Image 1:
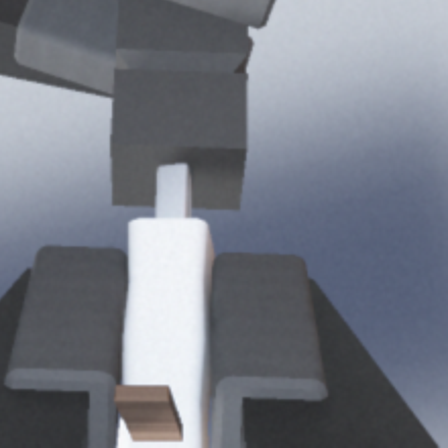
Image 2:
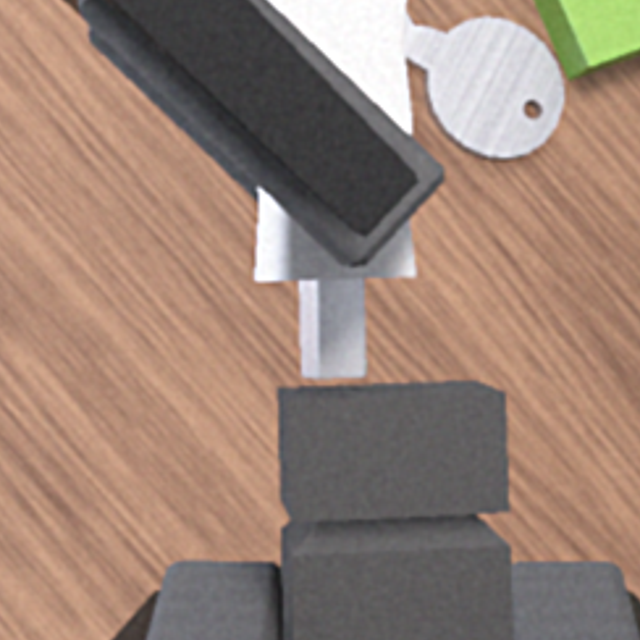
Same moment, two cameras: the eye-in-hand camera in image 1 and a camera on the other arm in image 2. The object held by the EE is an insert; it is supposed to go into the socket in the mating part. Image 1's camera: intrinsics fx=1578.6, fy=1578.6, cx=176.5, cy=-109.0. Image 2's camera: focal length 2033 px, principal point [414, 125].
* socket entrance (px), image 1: [177, 178]
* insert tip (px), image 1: [174, 173]
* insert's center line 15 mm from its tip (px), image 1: [168, 355]
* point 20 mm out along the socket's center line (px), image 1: [168, 422]
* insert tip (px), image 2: [337, 376]
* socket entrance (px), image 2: [387, 389]
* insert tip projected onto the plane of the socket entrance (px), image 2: [338, 391]
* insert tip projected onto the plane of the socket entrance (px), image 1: [175, 163]
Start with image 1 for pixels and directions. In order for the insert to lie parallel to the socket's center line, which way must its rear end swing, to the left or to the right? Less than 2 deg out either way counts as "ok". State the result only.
ok
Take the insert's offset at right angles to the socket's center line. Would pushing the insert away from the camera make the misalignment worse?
No
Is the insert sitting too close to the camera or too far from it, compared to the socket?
Too close
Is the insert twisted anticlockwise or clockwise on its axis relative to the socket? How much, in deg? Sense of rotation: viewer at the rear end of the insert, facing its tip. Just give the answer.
anticlockwise, 7 deg
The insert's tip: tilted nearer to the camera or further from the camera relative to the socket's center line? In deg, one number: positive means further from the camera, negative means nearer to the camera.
0
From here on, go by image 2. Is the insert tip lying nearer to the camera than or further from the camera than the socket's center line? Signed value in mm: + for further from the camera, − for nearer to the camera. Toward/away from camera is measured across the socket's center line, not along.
-0.5
